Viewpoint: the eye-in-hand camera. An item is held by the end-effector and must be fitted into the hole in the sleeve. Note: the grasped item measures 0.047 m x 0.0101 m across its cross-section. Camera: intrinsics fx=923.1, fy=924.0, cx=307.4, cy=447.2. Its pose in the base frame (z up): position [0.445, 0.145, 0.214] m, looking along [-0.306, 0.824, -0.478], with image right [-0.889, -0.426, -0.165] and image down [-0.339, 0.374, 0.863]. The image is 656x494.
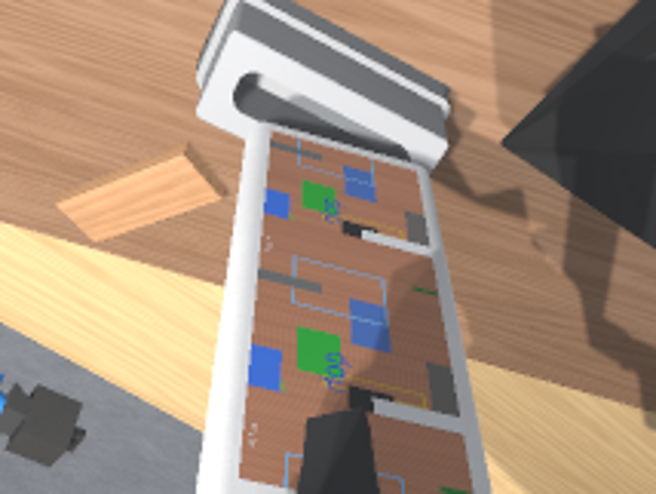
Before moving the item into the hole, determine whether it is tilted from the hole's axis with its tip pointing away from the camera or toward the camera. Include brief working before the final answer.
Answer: If it were straight, the item would be seen about 27° from end-on
It's seen about 25° from end-on
Its rear end leans 27 - 25 = 2° toward the camera, so its tip points away from the camera
So: Away
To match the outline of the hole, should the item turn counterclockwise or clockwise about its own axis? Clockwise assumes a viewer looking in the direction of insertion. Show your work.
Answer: Across its tip, its midline runs from (251, 136) to (423, 184)
Matched to the hole, that would run from (257, 120) to (415, 199)
So it's rolled about 11° counterclockwise
So: Clockwise
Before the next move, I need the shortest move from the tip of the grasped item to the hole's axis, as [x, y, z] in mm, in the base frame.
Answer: [5.6, -2.2, -0.7]
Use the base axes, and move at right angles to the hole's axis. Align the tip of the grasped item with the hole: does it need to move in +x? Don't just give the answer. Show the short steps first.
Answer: Move right ≈ -3.9 mm, along [-0.89, -0.44, -0.15]
Move away from the camera ≈ -4.6 mm, along [-0.46, 0.84, 0.28]
x: -3.9 × -0.89 + -4.6 × -0.46 = 5.6 mm
So: Yes
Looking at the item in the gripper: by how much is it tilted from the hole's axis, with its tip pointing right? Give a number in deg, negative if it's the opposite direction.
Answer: -1
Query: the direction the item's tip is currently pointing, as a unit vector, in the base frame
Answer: [-0.01, 0.36, -0.93]
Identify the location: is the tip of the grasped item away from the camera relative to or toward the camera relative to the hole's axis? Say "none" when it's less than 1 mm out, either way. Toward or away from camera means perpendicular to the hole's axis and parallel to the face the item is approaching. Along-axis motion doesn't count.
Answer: Away
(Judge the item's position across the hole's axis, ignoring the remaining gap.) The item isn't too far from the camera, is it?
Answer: Yes, it is.
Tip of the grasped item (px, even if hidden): (338, 161)
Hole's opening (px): (323, 130)
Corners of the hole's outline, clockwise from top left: (245, 65), (417, 153), (394, 188), (226, 106)
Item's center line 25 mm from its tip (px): (340, 208)
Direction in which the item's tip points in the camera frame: [0.01, -0.67, 0.74]
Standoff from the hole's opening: 7.3 mm
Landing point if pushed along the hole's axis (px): (338, 147)
